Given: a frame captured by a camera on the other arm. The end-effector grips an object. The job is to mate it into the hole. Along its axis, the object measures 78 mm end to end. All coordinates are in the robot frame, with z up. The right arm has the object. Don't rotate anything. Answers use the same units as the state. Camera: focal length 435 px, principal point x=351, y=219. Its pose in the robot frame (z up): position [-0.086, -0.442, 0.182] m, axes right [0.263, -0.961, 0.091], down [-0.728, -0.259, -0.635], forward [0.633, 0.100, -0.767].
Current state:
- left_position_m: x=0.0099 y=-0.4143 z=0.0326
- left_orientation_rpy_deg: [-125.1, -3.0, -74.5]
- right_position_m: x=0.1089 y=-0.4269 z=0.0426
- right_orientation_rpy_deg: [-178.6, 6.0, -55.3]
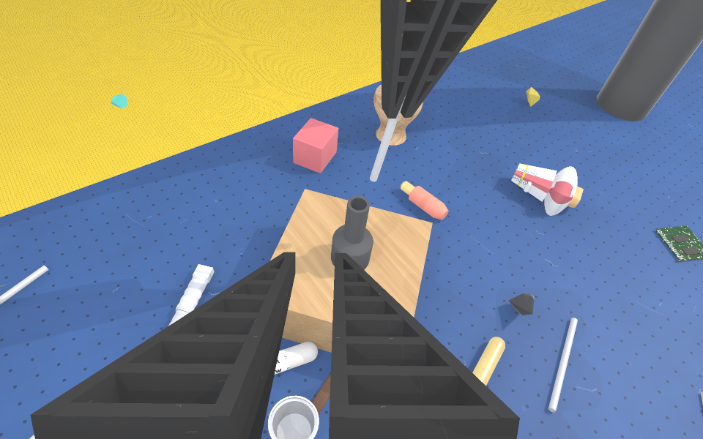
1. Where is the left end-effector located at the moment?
x=0.0099 y=-0.4143 z=0.0326
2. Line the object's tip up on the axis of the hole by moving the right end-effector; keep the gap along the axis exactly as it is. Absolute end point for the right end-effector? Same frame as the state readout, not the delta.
x=0.0880 y=-0.4232 z=0.0426
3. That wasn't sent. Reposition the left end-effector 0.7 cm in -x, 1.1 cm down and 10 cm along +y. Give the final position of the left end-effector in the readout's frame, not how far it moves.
x=0.0029 y=-0.3143 z=0.0216
